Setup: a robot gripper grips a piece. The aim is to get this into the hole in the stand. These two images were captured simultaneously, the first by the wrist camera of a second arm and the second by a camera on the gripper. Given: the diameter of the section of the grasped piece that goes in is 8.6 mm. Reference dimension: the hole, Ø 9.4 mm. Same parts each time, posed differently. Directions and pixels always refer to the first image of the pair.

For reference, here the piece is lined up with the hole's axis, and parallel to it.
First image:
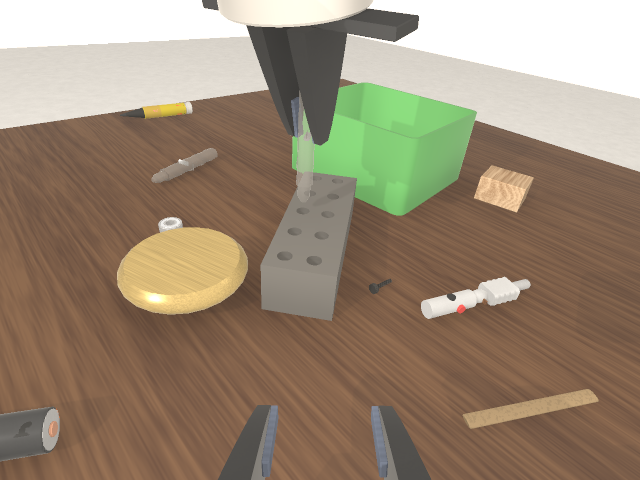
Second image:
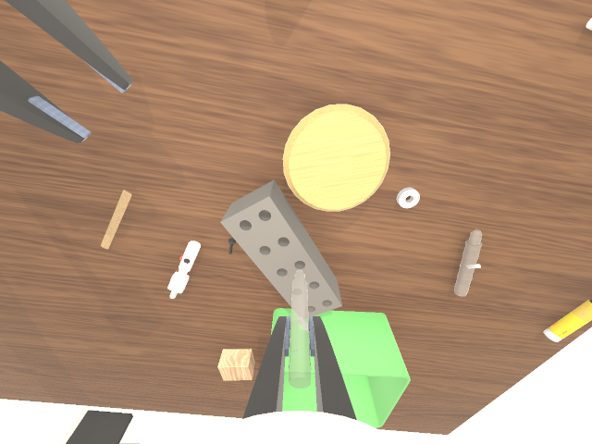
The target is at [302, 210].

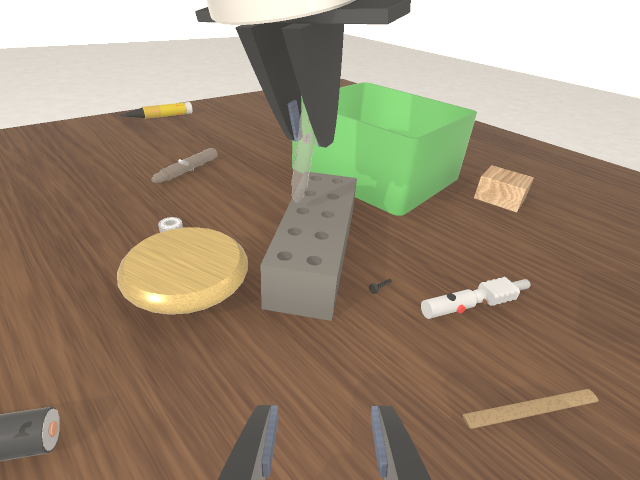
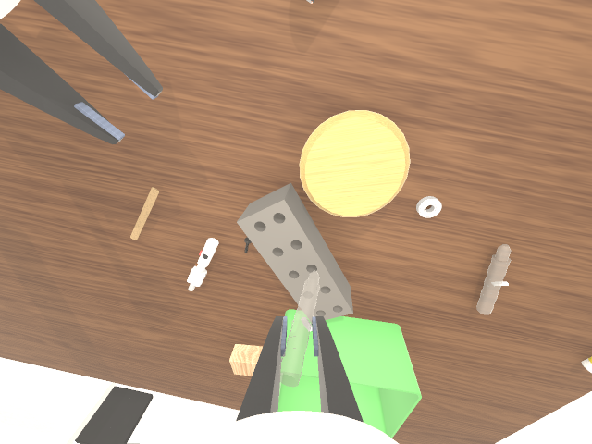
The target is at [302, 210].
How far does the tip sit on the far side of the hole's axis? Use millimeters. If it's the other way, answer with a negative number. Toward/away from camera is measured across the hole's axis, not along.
-0.2
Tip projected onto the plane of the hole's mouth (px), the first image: [296, 210]
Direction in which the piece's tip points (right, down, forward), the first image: [-0.16, 0.77, 0.62]

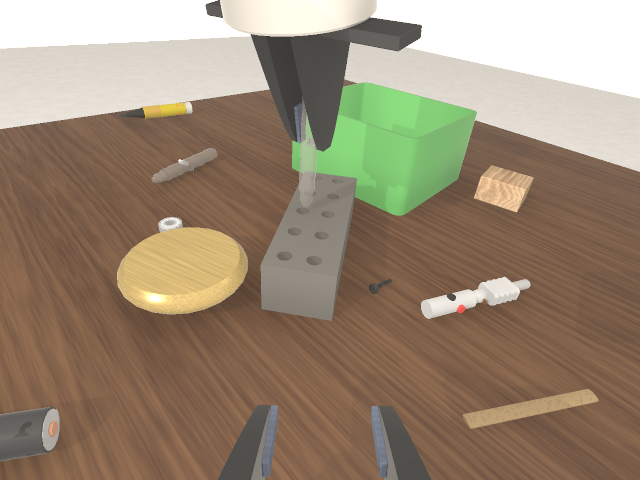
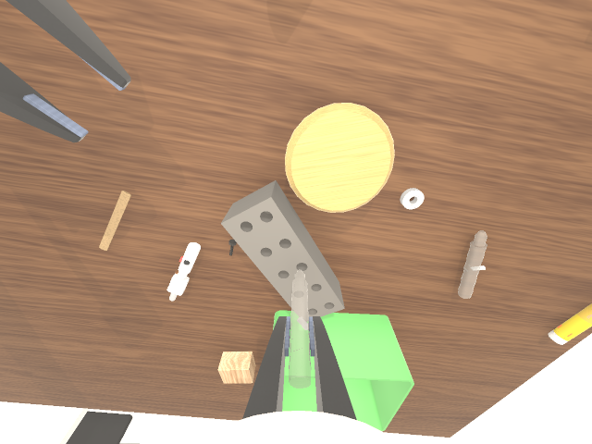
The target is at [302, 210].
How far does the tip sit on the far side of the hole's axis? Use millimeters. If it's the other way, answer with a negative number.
-0.3
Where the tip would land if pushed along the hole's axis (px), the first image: [305, 211]
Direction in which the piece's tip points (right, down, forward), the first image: [-0.07, 0.82, 0.57]

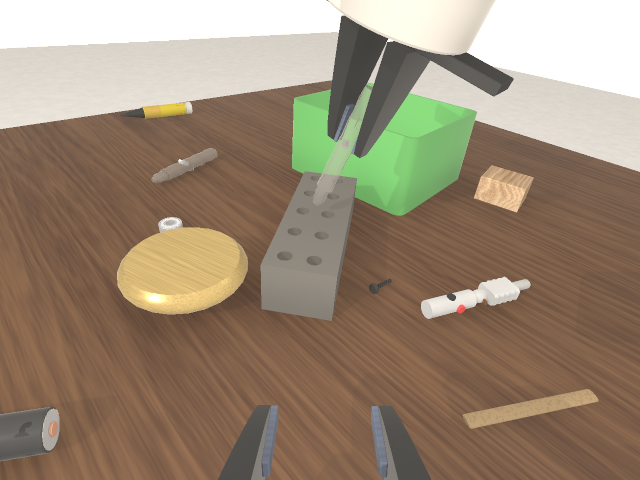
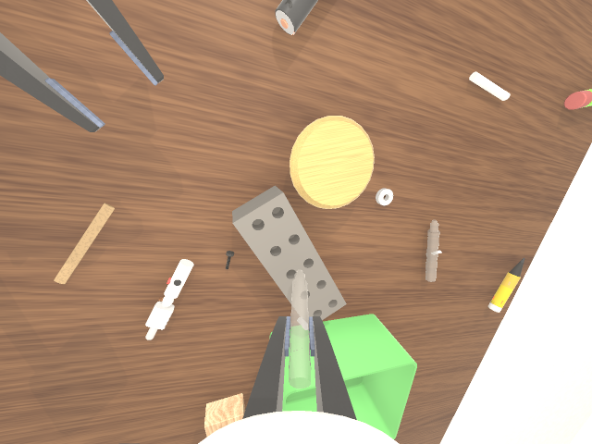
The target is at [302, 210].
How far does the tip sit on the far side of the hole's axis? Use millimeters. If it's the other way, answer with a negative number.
-6.2
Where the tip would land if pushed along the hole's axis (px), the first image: [315, 216]
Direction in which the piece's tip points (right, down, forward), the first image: [-0.40, 0.75, 0.53]
